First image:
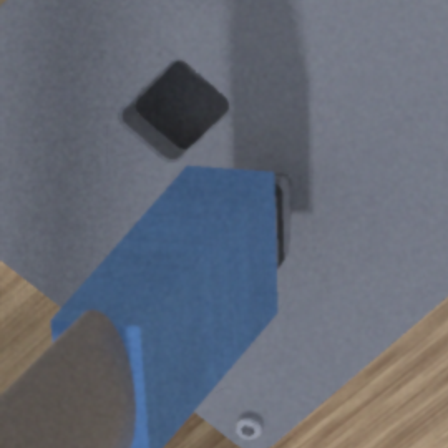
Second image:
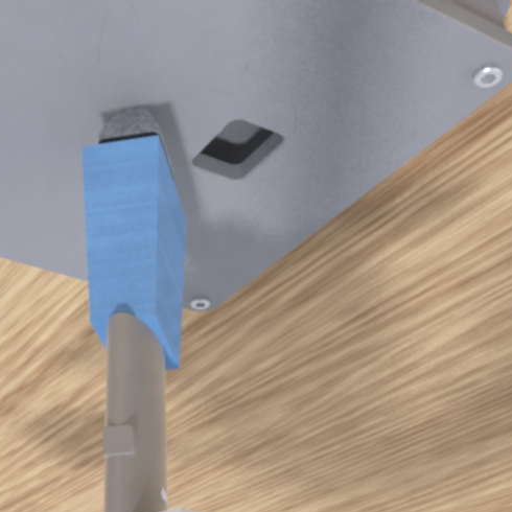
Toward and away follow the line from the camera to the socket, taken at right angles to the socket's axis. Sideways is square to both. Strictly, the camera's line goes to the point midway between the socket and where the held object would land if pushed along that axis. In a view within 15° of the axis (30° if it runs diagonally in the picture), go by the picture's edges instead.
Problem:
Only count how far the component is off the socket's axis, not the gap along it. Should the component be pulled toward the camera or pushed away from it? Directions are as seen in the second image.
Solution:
pushed
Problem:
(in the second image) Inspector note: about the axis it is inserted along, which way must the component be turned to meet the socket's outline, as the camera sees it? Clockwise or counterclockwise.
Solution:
clockwise
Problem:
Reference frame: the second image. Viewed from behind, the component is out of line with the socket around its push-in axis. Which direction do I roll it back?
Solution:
Clockwise
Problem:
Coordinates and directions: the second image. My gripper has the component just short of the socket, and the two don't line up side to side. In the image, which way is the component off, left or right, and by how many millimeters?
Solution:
Left, 17.0 mm
